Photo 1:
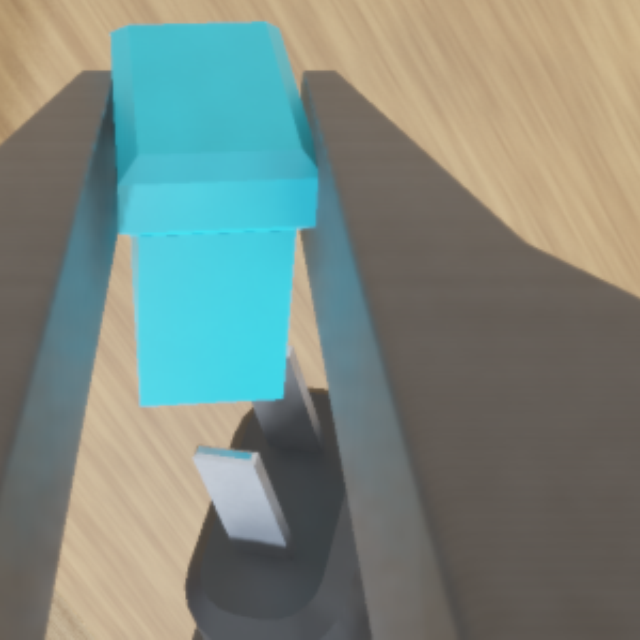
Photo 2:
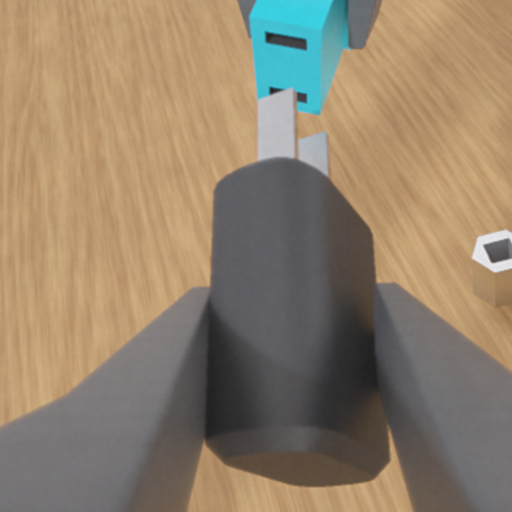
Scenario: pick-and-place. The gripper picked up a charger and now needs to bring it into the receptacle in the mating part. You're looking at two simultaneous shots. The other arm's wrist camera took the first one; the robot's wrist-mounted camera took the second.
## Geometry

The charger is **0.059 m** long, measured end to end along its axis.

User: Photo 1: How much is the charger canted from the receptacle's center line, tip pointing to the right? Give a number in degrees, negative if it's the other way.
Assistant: -16
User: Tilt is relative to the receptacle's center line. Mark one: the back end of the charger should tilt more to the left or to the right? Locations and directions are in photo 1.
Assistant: left
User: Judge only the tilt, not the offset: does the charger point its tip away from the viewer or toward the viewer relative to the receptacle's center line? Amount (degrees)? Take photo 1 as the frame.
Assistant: 7 deg toward
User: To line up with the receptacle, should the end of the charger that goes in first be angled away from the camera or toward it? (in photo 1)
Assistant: away
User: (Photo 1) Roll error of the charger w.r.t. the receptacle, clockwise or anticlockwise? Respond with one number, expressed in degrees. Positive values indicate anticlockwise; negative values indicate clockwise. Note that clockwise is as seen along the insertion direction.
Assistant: +25
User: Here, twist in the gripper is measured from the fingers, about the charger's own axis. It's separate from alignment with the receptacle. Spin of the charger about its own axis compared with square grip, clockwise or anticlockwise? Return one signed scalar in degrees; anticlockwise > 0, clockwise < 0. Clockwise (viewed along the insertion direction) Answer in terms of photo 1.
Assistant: +26
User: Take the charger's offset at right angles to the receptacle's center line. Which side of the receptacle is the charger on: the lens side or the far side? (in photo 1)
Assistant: the far side
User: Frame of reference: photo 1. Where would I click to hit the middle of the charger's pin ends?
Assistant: (243, 397)
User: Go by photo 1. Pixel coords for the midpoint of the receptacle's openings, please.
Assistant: (201, 321)
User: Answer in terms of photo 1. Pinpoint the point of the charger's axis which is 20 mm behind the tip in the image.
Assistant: (287, 508)
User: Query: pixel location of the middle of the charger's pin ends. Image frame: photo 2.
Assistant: (295, 116)
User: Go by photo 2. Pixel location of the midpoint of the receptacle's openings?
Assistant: (287, 69)
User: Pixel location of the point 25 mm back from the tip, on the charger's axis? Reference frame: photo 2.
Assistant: (298, 246)
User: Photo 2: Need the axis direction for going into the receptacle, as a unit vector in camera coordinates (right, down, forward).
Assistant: [0.27, -0.84, 0.48]
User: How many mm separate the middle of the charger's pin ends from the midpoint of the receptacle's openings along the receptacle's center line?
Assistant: 10 mm
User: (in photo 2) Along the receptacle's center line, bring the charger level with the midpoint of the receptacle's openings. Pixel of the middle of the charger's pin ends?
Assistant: (310, 73)
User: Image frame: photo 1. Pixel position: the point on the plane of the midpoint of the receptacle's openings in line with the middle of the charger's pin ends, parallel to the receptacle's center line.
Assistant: (247, 319)
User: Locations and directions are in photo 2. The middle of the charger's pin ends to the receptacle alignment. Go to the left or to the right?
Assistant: Left
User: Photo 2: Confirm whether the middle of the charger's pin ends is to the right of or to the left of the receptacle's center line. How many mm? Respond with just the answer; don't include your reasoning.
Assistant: 4 mm right
